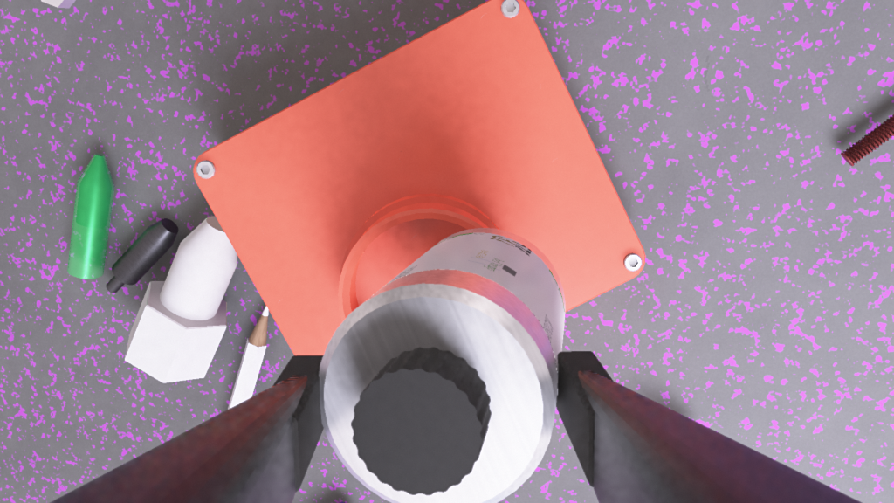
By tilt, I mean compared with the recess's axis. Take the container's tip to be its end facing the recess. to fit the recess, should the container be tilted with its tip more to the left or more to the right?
left

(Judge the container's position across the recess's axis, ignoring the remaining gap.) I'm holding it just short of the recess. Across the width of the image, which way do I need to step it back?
To the left.
